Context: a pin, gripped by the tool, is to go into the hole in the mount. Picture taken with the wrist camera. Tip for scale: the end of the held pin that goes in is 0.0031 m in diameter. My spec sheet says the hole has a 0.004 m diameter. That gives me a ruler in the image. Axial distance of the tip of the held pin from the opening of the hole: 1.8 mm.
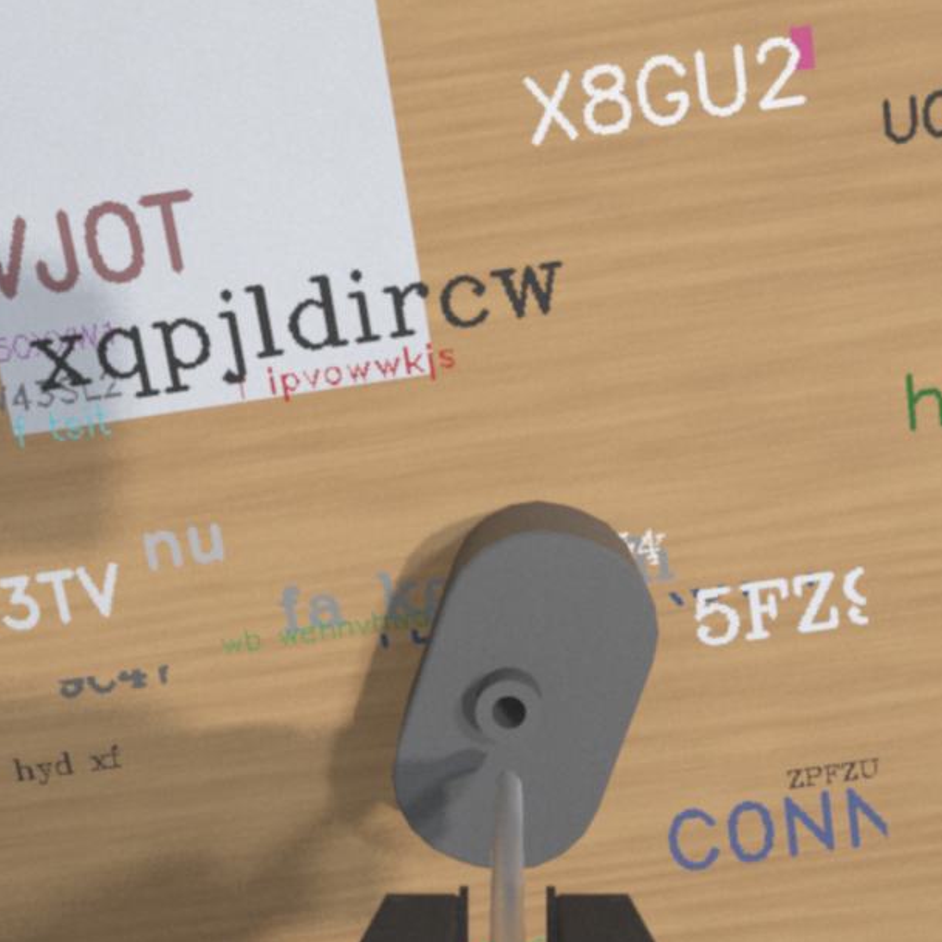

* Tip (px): [507, 768]
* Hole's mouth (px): [509, 712]
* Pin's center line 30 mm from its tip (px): [507, 904]
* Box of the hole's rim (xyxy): [491, 696, 526, 728]
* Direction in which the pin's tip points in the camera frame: [0.00, -0.19, 0.98]
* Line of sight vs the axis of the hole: 21 degrees
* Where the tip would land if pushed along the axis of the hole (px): [507, 762]
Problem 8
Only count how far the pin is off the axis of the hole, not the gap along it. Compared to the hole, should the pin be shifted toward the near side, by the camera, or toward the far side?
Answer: Toward the near side, 6.1 mm.
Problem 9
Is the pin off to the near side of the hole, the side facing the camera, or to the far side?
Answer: far
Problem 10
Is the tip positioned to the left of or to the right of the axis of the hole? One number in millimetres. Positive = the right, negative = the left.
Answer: -0.2
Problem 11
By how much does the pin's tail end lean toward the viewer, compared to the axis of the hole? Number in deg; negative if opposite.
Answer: 0
